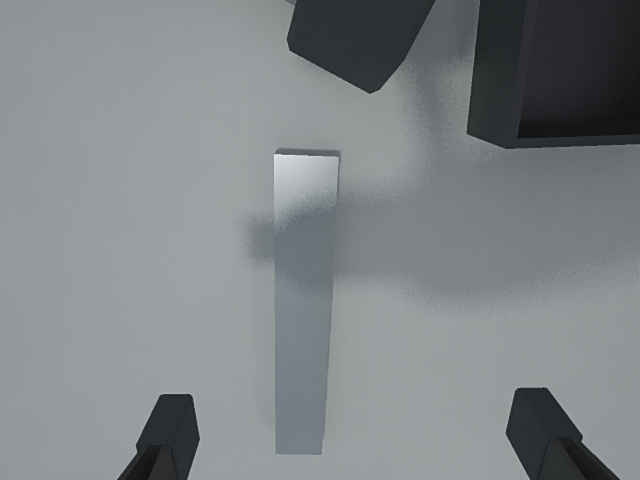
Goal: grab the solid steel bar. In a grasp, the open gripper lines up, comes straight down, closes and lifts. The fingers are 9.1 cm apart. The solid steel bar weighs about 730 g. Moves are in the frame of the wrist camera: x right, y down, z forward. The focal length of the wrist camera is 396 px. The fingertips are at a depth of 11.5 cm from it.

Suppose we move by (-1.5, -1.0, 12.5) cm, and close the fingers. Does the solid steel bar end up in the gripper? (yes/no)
yes
